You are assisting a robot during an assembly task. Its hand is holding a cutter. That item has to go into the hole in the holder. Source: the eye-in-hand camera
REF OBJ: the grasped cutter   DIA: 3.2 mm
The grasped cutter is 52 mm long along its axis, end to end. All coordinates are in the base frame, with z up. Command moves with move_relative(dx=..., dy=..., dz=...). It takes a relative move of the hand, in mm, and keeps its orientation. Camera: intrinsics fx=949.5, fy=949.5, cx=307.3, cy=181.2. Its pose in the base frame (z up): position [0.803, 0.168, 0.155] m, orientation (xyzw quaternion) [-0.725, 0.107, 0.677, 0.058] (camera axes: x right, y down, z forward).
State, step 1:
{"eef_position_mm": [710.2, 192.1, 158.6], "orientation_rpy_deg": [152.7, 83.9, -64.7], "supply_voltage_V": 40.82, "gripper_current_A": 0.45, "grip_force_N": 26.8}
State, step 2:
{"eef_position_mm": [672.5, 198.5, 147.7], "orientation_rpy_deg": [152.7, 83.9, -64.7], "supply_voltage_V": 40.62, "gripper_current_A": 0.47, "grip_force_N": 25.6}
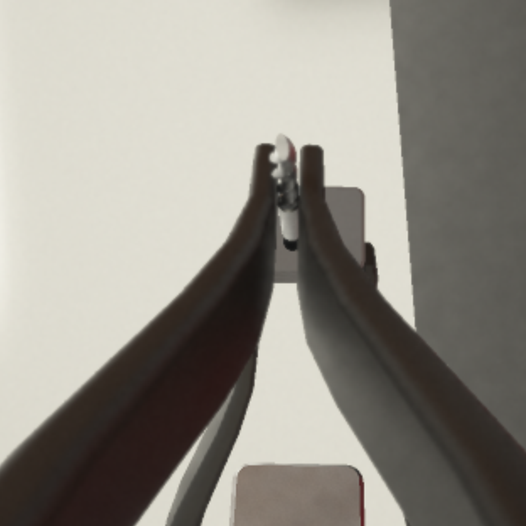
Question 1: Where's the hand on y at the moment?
198.5 mm
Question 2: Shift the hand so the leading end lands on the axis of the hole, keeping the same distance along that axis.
move_relative(dx=0.0, dy=2.5, dz=-0.2)
